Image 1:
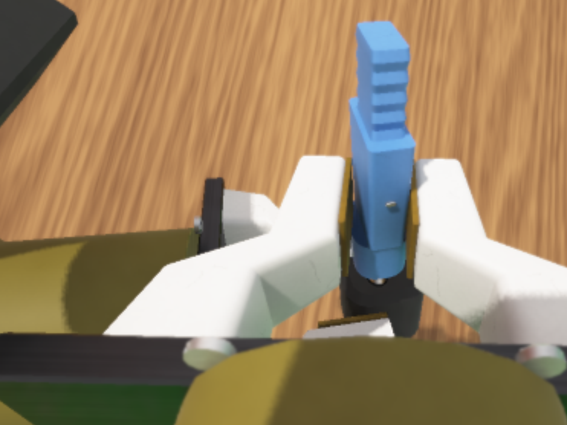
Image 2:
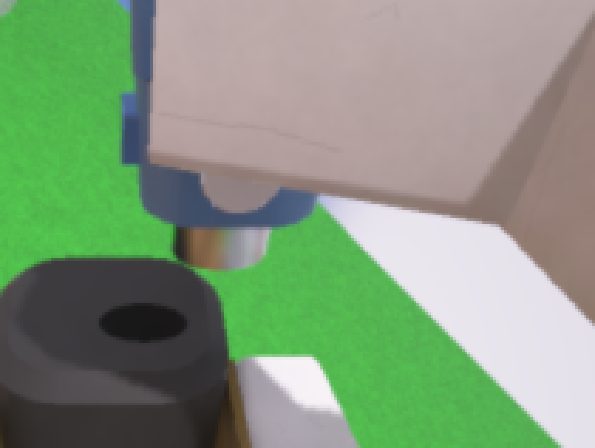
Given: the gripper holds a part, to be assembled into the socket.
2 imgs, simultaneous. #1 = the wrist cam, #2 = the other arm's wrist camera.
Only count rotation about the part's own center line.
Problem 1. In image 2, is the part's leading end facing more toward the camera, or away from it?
Away

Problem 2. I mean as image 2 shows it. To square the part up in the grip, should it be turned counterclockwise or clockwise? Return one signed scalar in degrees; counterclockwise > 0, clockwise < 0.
-15

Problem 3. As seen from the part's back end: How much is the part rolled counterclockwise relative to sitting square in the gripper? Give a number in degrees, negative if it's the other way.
+15

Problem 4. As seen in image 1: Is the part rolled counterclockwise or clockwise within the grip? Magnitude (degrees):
Counterclockwise, 15 deg
